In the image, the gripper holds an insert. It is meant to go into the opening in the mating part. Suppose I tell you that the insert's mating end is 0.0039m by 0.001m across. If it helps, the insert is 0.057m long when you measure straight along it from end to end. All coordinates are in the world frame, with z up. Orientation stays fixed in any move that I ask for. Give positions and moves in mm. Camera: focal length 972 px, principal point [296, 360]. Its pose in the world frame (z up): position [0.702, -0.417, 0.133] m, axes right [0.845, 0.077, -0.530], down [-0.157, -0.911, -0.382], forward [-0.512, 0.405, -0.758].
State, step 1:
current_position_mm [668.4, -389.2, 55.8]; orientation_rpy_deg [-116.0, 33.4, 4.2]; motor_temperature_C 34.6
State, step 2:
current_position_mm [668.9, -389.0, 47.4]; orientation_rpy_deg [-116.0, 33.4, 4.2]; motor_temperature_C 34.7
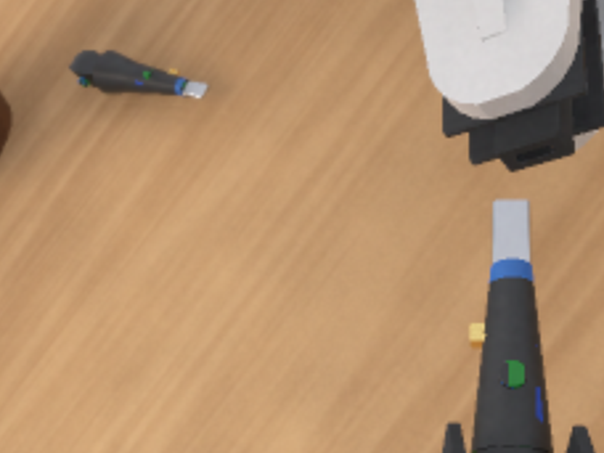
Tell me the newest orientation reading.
[-116.0, 33.4, 4.2]
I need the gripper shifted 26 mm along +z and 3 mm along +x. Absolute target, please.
[671.9, -389.0, 73.4]
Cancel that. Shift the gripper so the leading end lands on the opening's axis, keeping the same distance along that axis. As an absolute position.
[669.3, -388.8, 40.7]
